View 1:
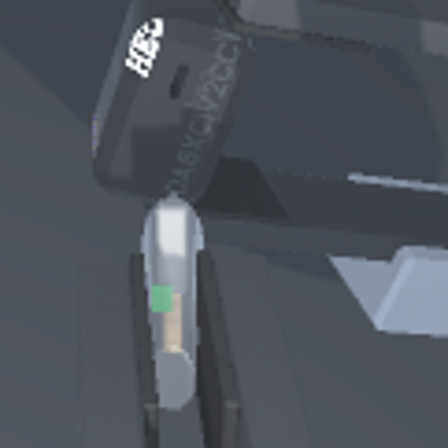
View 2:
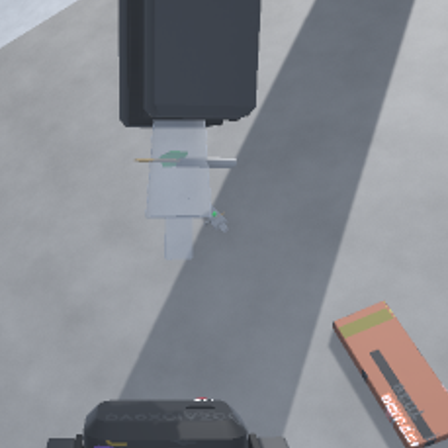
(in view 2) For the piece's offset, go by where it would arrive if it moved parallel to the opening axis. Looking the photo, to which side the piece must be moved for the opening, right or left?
Right
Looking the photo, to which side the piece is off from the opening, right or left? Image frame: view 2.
Left
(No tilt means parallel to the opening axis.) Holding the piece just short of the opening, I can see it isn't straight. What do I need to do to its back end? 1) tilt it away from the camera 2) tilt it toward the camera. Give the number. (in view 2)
2
